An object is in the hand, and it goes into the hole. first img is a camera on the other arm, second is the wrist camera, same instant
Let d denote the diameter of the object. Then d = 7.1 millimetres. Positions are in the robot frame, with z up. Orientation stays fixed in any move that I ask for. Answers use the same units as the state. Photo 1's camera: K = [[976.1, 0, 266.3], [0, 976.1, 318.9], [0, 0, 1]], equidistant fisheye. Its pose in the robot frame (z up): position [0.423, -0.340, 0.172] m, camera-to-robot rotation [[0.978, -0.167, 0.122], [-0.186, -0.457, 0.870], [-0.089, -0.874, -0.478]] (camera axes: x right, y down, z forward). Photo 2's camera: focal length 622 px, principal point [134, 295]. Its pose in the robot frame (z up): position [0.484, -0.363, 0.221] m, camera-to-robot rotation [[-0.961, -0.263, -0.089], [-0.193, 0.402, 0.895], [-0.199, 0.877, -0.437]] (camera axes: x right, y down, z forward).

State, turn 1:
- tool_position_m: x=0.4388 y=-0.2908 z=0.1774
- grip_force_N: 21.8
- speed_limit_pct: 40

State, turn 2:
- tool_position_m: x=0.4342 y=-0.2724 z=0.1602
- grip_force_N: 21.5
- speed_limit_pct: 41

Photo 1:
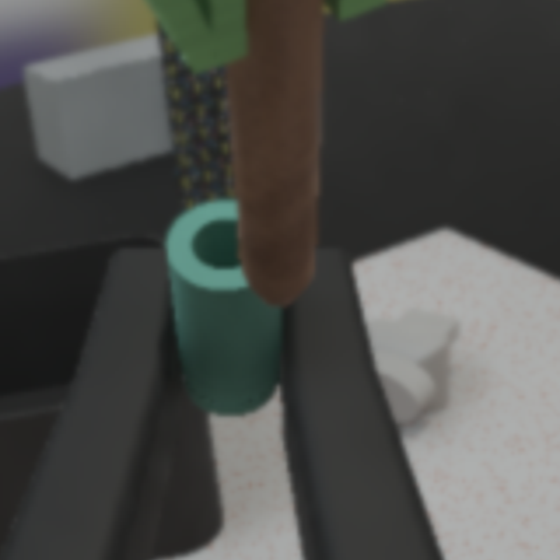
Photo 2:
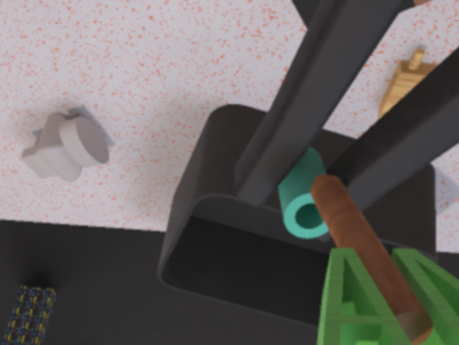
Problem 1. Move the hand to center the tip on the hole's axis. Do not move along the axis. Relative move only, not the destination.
x=-0.0034 y=0.0107 z=0.0051
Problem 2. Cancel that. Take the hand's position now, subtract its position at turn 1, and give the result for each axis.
x=-0.0046 y=0.0184 z=-0.0172
